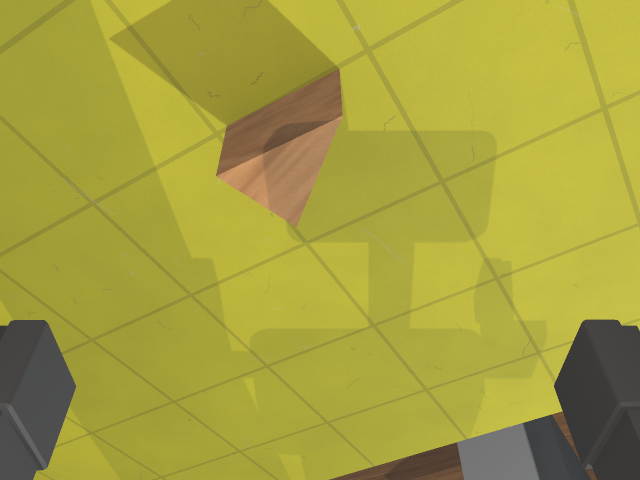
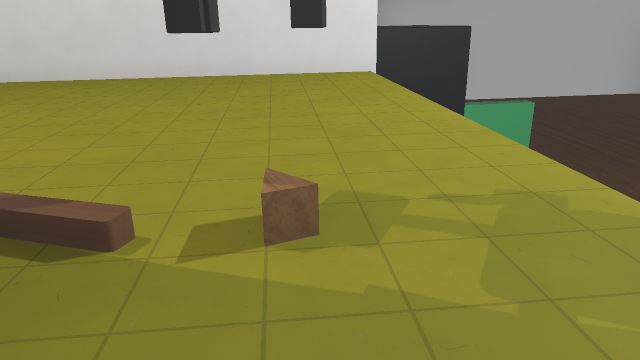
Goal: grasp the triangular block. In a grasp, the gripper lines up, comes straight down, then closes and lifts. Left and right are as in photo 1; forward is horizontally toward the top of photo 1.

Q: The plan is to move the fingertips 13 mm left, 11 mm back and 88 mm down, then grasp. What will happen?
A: It's held firmly, and lifts cleanly.

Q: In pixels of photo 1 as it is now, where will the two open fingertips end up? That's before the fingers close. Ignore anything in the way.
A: (122, 150) and (428, 151)

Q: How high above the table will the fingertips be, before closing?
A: 18 mm
